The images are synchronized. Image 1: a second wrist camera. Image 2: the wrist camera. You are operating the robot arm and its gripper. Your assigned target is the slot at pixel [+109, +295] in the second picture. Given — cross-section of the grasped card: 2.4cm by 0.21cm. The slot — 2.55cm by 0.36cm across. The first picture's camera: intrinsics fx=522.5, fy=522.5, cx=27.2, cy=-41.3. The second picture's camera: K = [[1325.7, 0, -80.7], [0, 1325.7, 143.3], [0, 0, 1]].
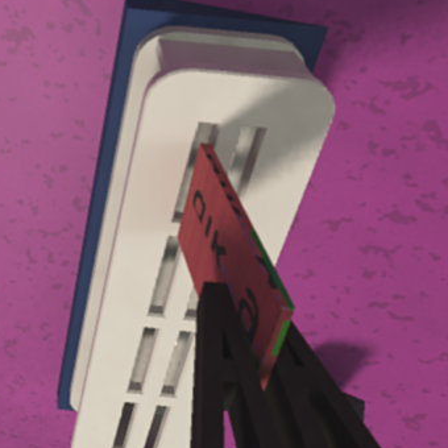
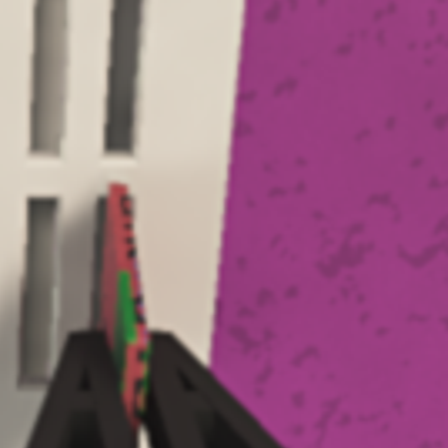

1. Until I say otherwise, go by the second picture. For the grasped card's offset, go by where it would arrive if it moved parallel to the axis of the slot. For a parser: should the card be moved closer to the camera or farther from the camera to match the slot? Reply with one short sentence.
It should be moved farther from the camera.
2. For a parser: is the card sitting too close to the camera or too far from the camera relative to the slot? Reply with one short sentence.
It is too close to the camera.
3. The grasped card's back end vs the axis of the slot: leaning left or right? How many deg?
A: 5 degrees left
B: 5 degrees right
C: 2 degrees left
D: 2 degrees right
A
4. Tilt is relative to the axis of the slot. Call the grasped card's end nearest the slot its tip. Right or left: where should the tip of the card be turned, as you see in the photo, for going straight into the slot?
left
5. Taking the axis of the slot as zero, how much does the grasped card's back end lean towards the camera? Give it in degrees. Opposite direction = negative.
-1
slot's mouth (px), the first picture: (195, 175)
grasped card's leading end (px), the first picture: (192, 191)
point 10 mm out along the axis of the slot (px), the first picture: (208, 218)
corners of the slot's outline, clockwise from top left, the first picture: (199, 123), (218, 125), (190, 222), (173, 220)
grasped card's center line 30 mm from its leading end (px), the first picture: (260, 352)
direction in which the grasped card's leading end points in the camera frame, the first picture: [-0.03, -0.36, 0.93]
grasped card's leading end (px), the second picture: (111, 273)
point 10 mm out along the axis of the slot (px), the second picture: (121, 340)
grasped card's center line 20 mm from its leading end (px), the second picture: (121, 372)
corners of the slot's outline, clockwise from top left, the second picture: (100, 199), (131, 199), (118, 387), (89, 387)
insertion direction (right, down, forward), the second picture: [0.00, -0.39, 0.92]
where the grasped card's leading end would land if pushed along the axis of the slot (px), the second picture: (110, 270)
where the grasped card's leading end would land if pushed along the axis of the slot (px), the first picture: (191, 188)
